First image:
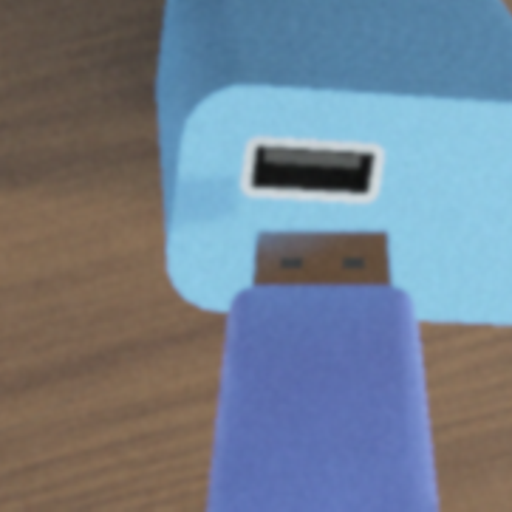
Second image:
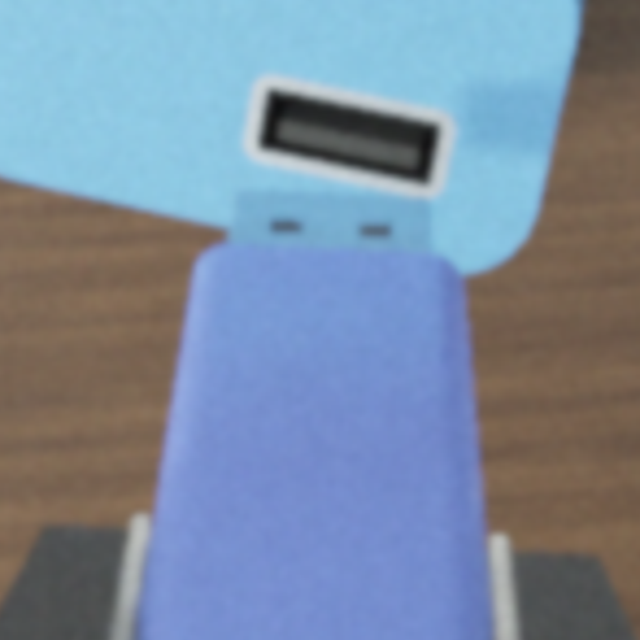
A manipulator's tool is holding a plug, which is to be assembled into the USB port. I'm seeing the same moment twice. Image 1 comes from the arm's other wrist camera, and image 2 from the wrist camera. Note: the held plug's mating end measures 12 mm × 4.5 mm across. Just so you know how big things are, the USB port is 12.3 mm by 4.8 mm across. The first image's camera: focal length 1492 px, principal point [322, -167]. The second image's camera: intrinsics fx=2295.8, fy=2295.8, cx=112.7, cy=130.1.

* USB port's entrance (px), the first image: [312, 170]
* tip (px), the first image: [322, 252]
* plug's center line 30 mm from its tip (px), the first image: [322, 471]
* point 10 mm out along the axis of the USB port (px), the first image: [326, 220]
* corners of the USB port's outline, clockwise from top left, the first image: [254, 144], [376, 151], [369, 195], [248, 188]
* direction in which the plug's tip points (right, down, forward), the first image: [0.00, -0.24, 0.97]
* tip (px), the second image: [330, 224]
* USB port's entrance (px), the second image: [348, 136]
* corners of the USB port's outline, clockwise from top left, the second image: [266, 85], [444, 123], [430, 188], [255, 149]
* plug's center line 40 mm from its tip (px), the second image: [316, 578]
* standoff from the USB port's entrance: 15.5 mm
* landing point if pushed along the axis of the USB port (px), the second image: [364, 137]
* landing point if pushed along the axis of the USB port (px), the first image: [301, 171]
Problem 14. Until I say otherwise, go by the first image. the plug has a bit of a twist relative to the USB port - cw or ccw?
ccw
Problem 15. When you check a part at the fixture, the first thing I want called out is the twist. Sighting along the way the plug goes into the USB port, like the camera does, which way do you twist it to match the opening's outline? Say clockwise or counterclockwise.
clockwise
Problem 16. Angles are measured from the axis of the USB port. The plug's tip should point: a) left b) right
a
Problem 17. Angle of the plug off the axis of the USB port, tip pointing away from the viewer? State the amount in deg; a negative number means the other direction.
+3
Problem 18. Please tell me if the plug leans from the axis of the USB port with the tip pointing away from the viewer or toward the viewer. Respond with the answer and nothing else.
away
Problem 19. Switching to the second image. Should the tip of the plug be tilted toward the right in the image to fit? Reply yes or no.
yes
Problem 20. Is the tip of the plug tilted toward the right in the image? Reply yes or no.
no
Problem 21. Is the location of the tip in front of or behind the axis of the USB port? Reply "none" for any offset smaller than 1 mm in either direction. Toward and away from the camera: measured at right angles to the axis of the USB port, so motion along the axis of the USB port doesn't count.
none
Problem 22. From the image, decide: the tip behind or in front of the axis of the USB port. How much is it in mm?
in front, 0.4 mm
